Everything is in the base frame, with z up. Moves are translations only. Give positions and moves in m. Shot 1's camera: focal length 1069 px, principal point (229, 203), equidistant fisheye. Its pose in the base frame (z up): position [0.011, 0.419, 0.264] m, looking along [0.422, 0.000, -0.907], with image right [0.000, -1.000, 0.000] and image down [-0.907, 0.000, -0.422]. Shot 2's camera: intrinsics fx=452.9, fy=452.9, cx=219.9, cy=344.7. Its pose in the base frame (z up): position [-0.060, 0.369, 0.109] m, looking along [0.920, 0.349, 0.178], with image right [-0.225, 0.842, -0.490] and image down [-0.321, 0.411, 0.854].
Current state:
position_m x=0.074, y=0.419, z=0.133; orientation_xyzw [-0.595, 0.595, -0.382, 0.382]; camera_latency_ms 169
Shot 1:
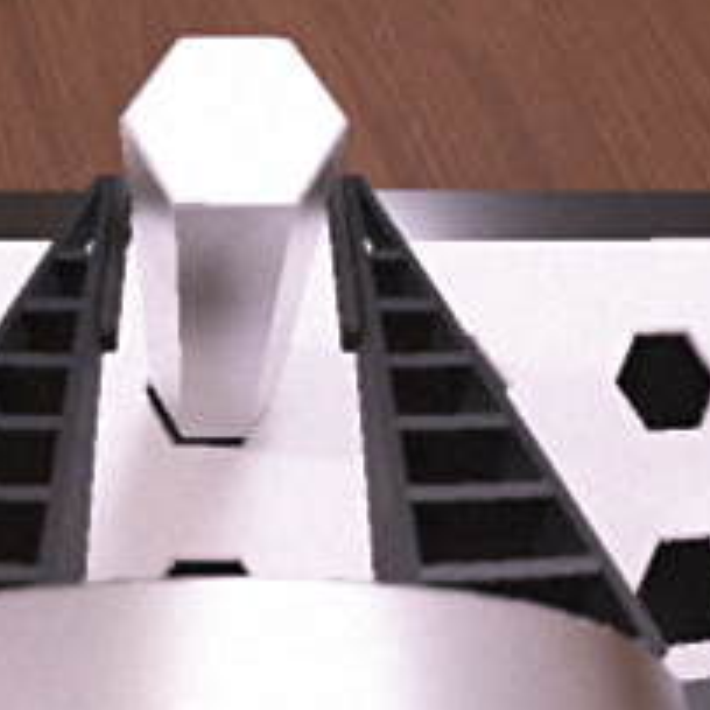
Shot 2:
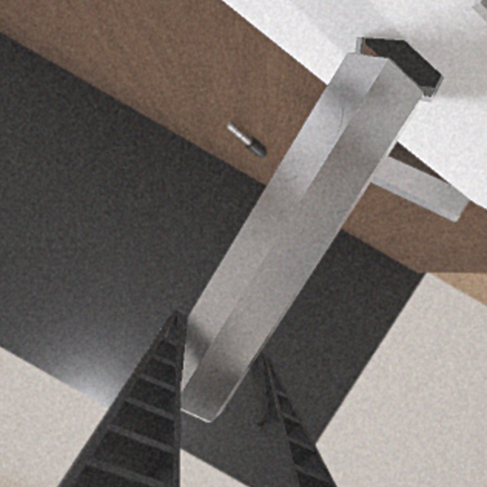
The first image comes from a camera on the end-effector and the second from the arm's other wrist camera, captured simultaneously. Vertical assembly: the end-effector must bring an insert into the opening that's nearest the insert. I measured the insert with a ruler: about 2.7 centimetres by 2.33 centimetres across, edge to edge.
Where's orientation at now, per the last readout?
[-0.595, 0.595, -0.382, 0.382]

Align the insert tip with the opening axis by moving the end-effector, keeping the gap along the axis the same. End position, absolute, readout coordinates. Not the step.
x=0.074, y=0.421, z=0.133

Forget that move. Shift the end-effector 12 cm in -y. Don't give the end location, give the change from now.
x=0.000, y=-0.120, z=0.000
